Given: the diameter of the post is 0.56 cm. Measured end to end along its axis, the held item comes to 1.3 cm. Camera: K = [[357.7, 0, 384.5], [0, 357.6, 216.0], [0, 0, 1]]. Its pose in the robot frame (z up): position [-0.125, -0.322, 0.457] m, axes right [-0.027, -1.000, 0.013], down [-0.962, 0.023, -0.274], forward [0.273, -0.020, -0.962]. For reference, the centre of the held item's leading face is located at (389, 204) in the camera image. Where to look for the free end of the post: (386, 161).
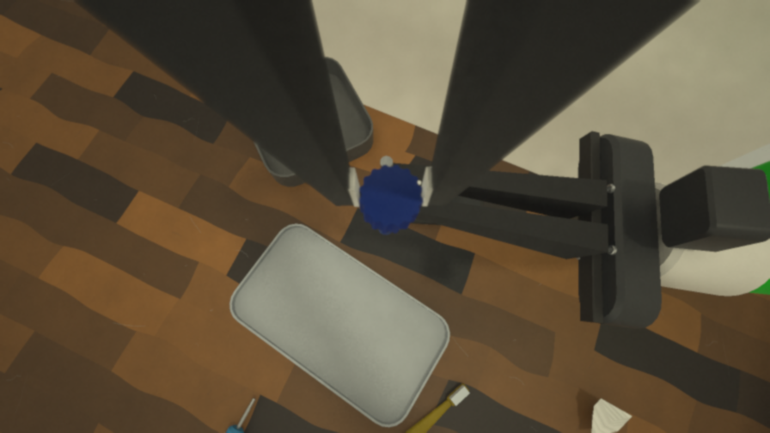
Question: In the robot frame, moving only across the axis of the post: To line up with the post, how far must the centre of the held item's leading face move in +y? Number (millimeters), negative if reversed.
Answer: 0.5
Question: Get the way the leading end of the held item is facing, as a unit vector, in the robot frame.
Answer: [0.03, 0.03, -1.00]
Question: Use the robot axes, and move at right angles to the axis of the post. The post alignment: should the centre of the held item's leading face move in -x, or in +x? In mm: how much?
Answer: +x, 21.6 mm
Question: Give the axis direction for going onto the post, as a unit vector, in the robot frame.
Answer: [0.03, -0.01, -1.00]
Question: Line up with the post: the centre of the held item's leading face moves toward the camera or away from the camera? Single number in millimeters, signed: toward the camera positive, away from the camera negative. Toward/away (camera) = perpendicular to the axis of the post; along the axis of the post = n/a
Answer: -21.6
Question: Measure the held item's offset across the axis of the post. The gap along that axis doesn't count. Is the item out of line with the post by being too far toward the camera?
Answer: Yes
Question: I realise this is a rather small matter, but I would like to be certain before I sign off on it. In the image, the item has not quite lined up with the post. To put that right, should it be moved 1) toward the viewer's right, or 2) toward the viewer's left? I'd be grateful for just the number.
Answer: 2
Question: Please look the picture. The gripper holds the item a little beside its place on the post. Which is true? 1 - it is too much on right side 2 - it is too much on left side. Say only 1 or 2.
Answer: 1
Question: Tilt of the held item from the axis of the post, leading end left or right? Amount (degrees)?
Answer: left, 2.3°
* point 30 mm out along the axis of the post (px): (386, 128)
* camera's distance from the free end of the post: 15.8 cm
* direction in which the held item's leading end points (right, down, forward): [-0.04, 0.25, 0.97]
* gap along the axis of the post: 7.2 mm
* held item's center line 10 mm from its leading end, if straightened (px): (389, 197)
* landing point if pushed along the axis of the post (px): (389, 209)
